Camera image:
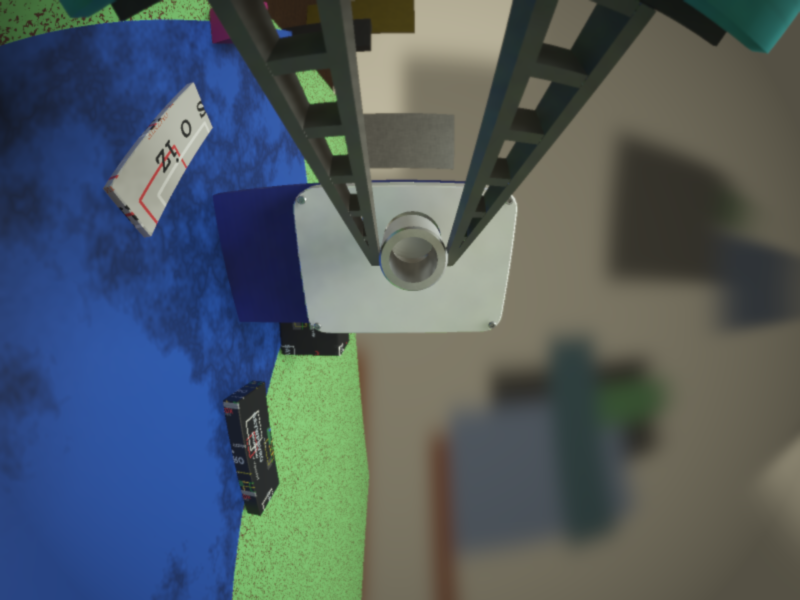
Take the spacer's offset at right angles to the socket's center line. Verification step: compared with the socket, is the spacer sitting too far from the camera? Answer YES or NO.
NO
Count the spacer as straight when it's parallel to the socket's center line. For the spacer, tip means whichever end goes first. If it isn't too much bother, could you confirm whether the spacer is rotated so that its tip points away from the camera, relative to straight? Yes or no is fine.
Yes
